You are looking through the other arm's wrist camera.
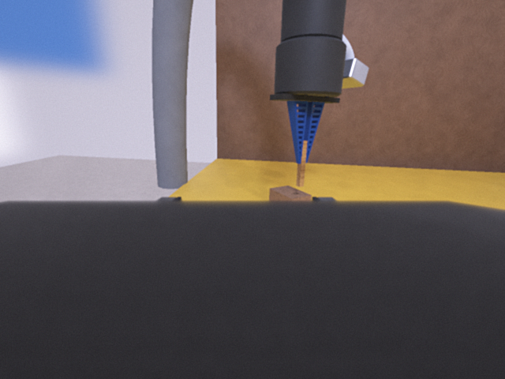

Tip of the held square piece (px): [299, 185]
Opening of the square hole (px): [295, 193]
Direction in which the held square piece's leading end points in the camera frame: [-0.02, 0.96, 0.28]
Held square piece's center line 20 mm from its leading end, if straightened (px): [301, 171]
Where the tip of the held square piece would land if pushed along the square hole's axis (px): [299, 192]
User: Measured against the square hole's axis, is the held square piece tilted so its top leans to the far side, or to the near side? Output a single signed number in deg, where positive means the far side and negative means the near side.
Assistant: 1
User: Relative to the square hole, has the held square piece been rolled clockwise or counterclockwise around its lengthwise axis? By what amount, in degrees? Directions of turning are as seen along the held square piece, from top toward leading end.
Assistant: Can't tell exactly from this view: somewhere between 11° clockwise and 74° counterclockwise. I'd look again from closer, or from another side.
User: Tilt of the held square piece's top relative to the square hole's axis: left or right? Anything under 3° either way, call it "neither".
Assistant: neither
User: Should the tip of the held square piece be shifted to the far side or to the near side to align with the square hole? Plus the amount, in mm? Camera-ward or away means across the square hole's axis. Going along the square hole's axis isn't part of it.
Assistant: Unclear from this view: probably between 6.0 mm to the near side and 12.0 mm to the far side. A closer look or another angle would help.
